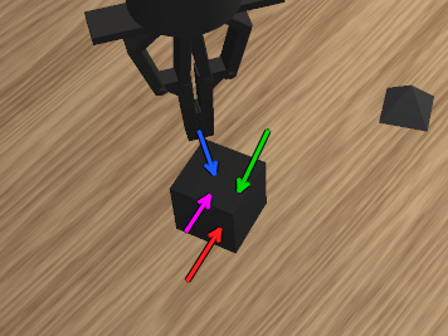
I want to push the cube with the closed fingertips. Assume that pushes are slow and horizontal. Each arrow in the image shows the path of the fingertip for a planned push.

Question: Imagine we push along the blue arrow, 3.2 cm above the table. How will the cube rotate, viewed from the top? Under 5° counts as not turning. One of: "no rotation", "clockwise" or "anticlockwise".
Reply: no rotation
